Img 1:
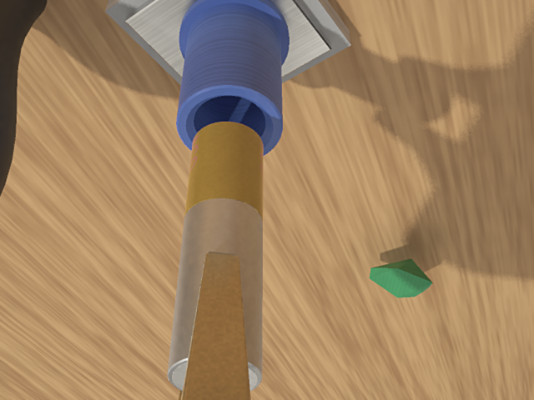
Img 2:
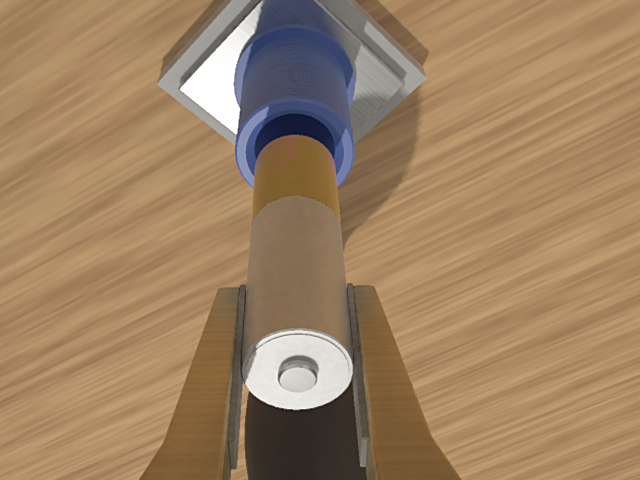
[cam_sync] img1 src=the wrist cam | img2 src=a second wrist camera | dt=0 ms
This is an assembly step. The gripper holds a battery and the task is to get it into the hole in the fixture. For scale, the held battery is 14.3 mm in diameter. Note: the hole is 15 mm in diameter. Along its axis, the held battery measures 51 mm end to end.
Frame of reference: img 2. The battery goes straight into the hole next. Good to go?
Yes. It's lined up and straight, so guide it straight in.
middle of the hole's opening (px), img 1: (229, 128)
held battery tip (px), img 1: (228, 146)
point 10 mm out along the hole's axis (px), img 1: (227, 163)
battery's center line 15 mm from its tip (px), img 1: (224, 203)
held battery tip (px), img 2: (295, 169)
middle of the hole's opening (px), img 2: (294, 154)
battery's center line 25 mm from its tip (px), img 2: (296, 253)
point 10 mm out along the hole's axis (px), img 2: (295, 182)
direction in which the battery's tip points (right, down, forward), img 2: [-0.03, -0.58, 0.81]
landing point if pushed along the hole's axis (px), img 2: (294, 154)
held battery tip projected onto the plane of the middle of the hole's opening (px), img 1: (229, 128)
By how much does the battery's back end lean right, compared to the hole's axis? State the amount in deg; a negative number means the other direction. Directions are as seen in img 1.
0
